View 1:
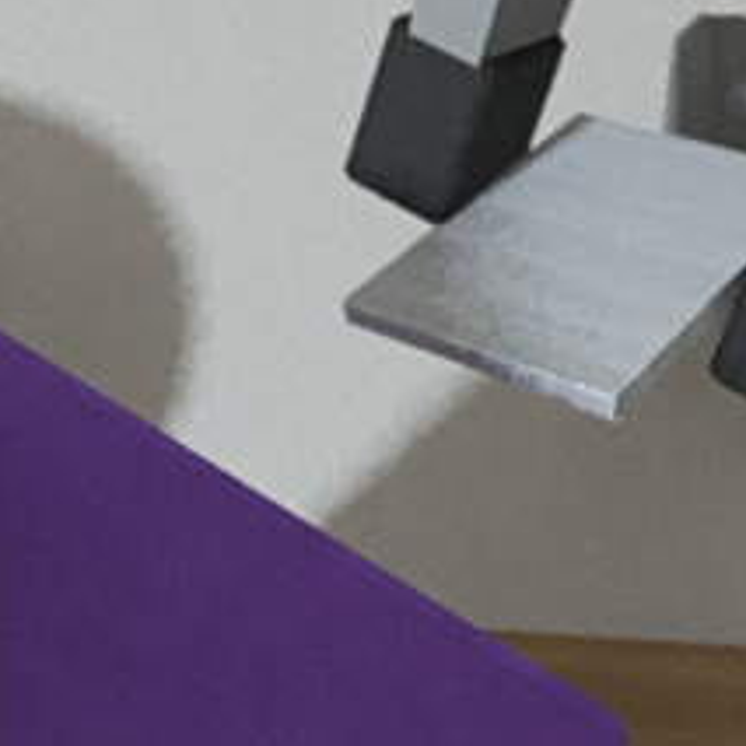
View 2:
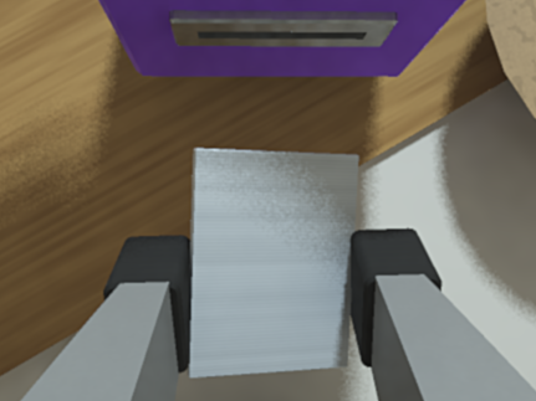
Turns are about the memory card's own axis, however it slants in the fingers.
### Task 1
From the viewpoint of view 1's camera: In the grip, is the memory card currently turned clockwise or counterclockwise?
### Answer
Counterclockwise
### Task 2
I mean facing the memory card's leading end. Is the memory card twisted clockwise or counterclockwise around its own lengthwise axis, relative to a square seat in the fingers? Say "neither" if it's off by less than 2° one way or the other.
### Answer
Counterclockwise
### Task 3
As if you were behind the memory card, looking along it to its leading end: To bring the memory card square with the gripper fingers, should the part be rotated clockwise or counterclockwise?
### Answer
Counterclockwise
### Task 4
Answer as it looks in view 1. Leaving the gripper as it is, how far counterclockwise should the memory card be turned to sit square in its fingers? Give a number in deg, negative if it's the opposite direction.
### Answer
-17
